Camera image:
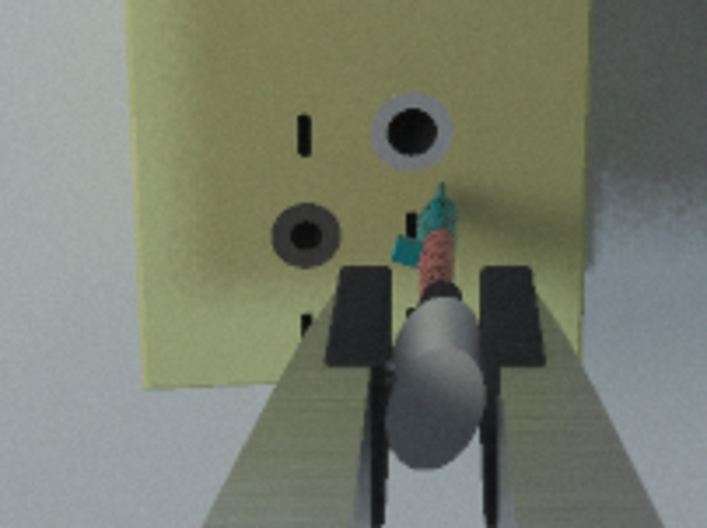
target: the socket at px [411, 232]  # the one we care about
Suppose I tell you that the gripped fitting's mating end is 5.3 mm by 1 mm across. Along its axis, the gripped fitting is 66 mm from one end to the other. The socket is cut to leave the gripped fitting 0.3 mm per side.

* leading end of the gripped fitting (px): (437, 199)
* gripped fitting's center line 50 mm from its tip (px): (435, 343)
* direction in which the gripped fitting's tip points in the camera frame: [-0.01, -0.23, 0.97]
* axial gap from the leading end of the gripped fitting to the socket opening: 1.3 mm
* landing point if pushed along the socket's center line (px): (436, 196)
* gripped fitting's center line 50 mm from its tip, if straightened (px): (486, 365)

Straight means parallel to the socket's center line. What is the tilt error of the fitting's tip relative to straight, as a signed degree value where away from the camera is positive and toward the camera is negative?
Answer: +4.6°

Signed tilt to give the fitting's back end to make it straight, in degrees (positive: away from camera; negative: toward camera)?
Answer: +4.6°

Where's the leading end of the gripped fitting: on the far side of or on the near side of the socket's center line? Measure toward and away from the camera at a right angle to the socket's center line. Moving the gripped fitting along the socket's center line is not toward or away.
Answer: near side

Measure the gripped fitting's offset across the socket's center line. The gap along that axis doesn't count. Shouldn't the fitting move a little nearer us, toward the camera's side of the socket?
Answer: No

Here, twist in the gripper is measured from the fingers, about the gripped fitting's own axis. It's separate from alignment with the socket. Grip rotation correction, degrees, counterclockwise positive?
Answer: +17.3°

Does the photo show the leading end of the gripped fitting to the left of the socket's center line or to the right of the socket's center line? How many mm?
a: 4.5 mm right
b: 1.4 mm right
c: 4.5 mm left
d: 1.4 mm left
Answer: a

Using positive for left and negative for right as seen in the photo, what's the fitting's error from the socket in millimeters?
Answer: -4.5 mm

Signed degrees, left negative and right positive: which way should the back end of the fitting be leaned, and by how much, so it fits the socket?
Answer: +5.4°

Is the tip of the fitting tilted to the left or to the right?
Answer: The tip is tilted to the right.
